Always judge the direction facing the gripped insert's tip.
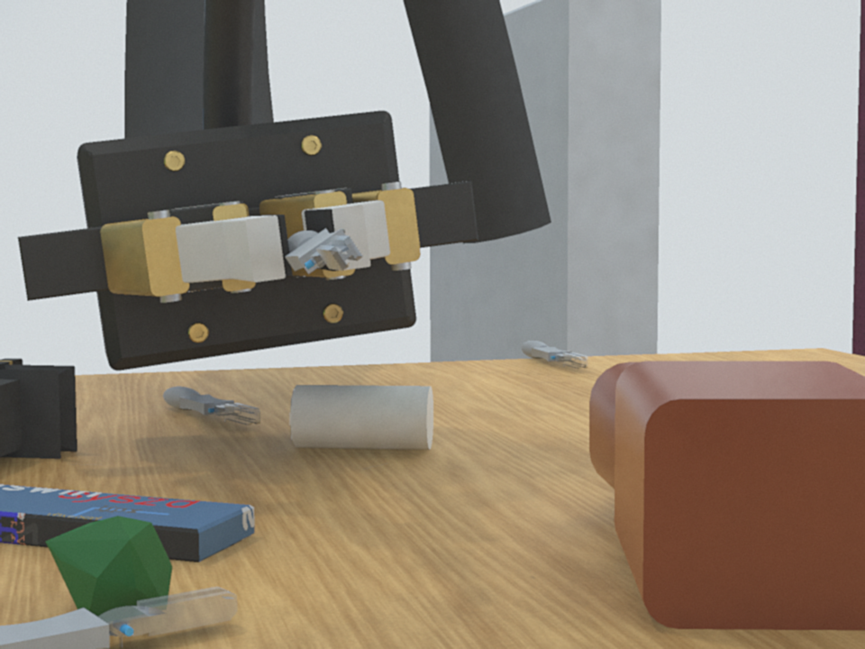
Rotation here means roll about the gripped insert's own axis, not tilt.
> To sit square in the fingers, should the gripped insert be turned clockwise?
Yes
